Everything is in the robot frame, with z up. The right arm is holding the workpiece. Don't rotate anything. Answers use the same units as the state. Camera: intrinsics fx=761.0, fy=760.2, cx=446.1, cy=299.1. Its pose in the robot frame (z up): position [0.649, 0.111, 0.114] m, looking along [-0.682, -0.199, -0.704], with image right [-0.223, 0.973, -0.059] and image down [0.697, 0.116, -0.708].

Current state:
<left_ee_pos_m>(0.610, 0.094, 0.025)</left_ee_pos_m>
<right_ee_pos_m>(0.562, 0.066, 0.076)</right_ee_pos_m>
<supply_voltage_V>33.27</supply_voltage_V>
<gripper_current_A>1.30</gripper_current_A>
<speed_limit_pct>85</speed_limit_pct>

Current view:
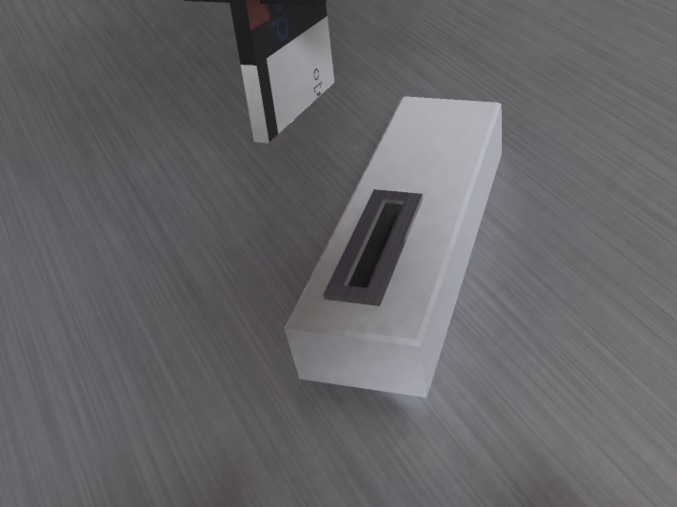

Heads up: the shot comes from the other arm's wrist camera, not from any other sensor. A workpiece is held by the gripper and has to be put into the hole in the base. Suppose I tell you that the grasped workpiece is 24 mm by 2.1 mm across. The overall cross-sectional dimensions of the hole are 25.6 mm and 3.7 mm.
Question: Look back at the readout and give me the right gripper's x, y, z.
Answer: (0.562, 0.066, 0.076)
